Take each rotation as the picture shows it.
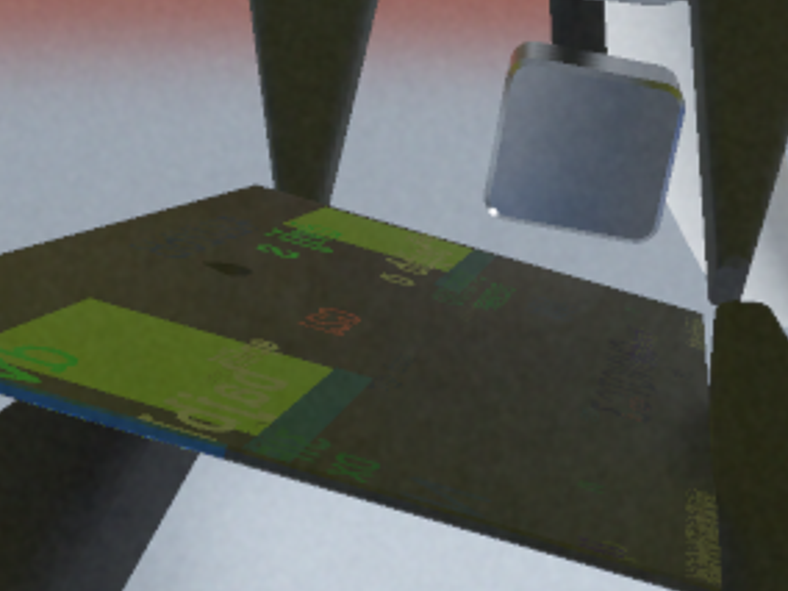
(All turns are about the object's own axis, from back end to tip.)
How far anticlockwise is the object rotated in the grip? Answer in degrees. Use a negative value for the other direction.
-12
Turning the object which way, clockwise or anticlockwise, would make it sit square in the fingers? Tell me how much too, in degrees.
12° anticlockwise
